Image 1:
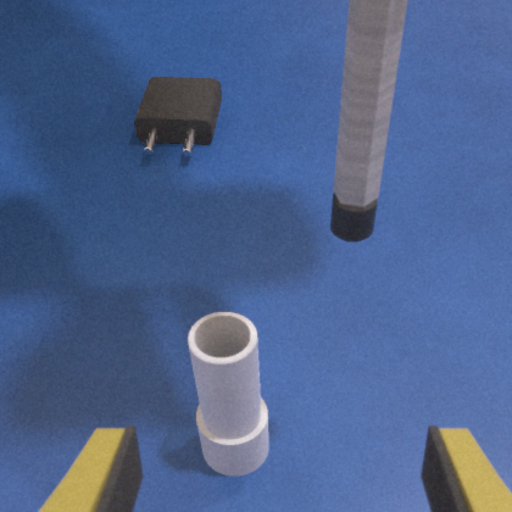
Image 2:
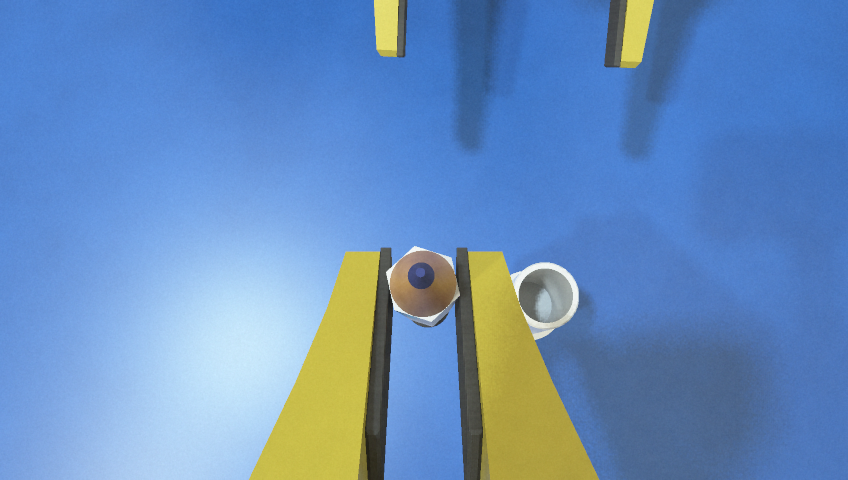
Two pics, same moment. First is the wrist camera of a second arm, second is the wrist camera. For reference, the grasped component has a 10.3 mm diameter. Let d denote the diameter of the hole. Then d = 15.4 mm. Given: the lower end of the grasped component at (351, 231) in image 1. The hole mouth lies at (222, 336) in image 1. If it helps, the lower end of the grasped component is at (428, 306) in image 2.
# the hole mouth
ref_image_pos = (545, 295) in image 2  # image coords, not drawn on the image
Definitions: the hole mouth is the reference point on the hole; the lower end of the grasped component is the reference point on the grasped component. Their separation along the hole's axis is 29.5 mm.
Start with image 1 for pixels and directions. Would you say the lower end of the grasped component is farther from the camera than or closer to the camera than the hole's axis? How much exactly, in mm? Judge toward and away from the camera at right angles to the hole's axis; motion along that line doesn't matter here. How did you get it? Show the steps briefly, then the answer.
Leading end at (351, 231), hole at (222, 336)
Gap along the axis ≈ 29.5 mm
Pushed straight in, it lands at (342, 317)
Its miss has a component of 18.3 px farther from the camera
Scale that way ≈ 2.69 px/mm
Offset = 18.3 / 2.69 = 6.8 mm
Answer: 6.8 mm farther
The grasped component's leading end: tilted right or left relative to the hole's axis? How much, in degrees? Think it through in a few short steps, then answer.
Leading end at (351, 231)
30 mm back along its center line: (365, 106)
If it were straight, that would be at (364, 109)
The difference has a component of 1.7 px right
At about 4.98 px/mm, that's 1.7 / 4.98 = 0.3 mm
Its tail end leans asin(0.3 / 30) = 1° that way, so its leading end points left
Answer: 1 degree left
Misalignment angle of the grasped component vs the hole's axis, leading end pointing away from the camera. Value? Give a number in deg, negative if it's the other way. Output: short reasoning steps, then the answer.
If it were straight, the grasped component would be seen about 51° from end-on
It's seen about 54° from end-on
Its tail end leans 54 - 51 = 3° farther from the camera, so its leading end points closer to the camera
Answer: -3
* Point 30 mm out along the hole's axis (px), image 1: (212, 249)
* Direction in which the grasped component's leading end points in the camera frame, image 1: [-0.01, 0.60, 0.80]
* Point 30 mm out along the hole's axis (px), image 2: (565, 284)
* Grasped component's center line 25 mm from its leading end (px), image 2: (427, 301)
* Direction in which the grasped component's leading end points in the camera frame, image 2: [0.01, 0.12, 0.99]
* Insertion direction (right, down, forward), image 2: [0.00, 0.16, 0.99]
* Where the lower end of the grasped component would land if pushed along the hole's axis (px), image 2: (427, 313)
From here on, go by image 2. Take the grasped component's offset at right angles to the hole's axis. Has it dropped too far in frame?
Yes
